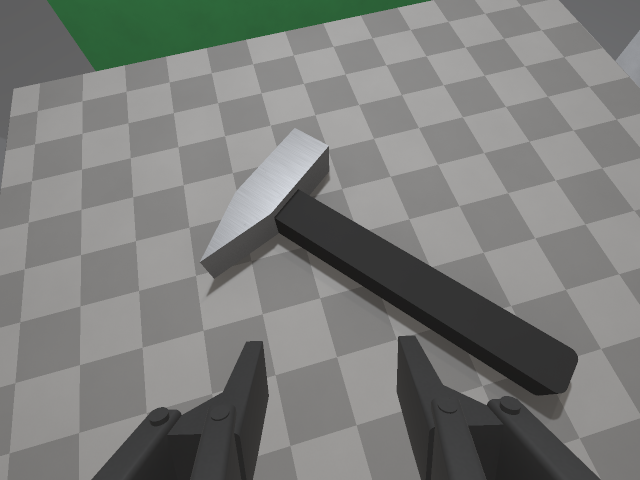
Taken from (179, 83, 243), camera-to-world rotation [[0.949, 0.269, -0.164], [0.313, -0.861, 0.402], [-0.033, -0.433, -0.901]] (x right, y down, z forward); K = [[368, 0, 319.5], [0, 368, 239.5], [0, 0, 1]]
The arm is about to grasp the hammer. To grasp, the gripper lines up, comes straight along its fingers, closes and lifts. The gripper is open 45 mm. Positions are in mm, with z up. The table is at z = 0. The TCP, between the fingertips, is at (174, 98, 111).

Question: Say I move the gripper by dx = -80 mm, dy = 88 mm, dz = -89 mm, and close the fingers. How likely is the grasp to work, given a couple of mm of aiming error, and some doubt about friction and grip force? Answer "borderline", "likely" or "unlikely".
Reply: unlikely

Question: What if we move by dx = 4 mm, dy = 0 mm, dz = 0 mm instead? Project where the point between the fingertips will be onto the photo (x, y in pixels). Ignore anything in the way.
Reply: (343, 371)

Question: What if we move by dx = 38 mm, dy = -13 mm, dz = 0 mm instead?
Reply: (434, 446)

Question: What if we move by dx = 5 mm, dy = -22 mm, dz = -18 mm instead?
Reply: (326, 439)
